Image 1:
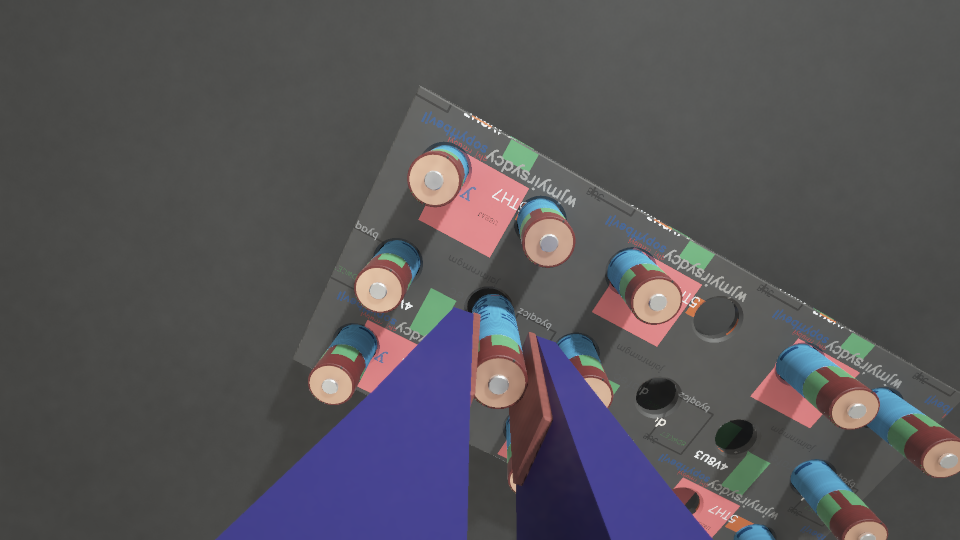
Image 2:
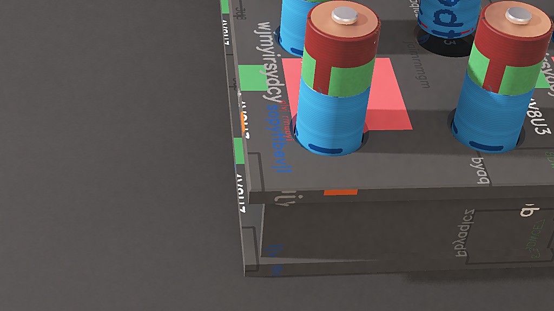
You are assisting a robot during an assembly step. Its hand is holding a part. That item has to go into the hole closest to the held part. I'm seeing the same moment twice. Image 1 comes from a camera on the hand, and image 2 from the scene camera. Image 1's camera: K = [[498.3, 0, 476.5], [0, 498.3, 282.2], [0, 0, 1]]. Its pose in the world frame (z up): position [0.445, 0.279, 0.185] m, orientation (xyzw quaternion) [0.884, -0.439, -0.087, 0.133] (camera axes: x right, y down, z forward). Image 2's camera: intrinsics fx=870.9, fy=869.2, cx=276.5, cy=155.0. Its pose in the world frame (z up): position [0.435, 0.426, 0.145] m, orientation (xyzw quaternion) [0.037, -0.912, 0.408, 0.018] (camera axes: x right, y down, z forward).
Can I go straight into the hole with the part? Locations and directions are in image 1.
Not yet. Tilt the part's back end 2.5° to the far side, pivoting on its tip. Shift the part 1.6 mm left. Then slide it straight in.
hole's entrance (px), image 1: [488, 309]
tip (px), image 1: [493, 314]
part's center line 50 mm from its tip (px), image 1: [498, 383]
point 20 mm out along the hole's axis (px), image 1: [487, 333]
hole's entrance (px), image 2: [447, 37]
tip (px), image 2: [446, 23]
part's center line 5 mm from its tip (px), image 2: [449, 5]
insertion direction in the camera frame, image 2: [-0.06, 0.74, 0.67]
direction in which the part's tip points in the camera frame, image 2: [-0.01, 0.75, 0.66]
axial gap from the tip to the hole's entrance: 3.1 mm
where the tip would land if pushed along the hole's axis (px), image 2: [444, 33]
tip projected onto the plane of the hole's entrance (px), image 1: [493, 310]
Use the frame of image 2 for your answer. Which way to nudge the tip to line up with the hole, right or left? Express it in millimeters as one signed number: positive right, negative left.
+1.0
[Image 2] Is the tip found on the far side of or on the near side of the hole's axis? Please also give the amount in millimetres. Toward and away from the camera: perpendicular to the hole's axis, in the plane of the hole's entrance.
far side, 1.2 mm
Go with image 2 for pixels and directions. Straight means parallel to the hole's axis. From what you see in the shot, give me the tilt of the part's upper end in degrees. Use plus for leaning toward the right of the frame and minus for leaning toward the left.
-3.0°
